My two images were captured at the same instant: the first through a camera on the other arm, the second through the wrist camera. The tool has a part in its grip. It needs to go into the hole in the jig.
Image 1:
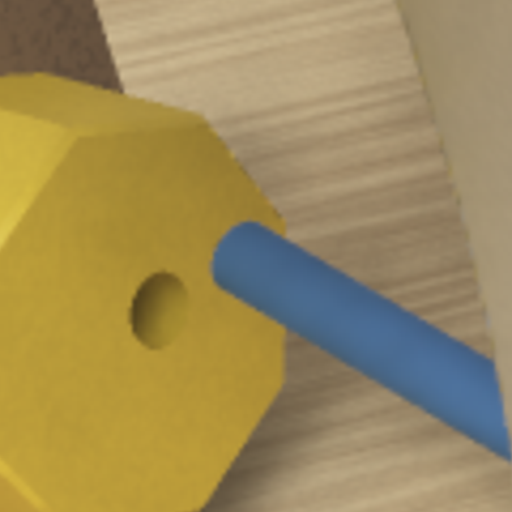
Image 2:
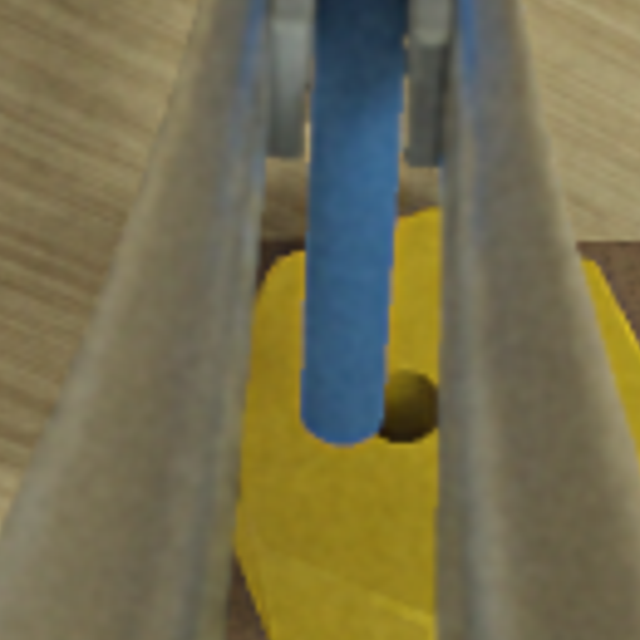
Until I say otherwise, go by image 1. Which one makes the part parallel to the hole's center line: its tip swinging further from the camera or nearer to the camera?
further
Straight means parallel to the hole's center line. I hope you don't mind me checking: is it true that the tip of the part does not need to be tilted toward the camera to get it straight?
Yes
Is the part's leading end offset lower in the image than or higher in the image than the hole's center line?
higher
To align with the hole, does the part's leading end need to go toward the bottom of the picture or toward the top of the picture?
down
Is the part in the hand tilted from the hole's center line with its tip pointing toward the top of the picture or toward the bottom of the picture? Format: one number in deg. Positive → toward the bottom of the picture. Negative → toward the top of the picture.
-13
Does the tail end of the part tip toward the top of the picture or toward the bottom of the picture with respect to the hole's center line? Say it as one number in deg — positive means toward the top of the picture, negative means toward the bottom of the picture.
-13
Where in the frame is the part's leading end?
(236, 253)
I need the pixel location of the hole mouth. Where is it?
(160, 310)
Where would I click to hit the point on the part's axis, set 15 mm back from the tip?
(392, 346)
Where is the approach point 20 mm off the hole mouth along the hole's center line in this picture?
(371, 373)
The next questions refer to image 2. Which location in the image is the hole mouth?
(402, 406)
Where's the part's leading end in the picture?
(341, 416)
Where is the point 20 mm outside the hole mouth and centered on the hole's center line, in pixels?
(389, 243)
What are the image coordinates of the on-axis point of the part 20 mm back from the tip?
(352, 192)
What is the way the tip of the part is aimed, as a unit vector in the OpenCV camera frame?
[0.00, 0.82, 0.57]
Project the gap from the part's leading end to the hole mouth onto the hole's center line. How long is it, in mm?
5.4 mm
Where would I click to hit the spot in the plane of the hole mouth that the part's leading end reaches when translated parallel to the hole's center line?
(346, 457)
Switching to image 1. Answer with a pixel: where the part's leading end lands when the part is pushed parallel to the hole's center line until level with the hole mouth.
(180, 238)
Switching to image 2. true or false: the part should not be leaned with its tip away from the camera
false
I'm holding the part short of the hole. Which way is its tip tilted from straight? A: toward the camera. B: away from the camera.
A
